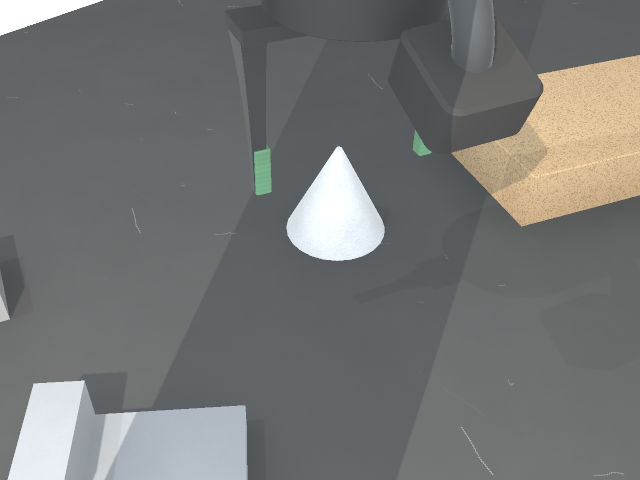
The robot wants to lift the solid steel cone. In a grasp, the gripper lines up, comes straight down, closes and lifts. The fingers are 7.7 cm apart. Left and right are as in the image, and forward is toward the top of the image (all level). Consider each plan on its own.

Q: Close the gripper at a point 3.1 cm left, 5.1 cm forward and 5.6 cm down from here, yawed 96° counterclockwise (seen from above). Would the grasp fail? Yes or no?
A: Yes

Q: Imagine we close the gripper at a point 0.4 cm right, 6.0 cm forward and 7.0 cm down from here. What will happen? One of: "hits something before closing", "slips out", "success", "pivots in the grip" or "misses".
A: slips out
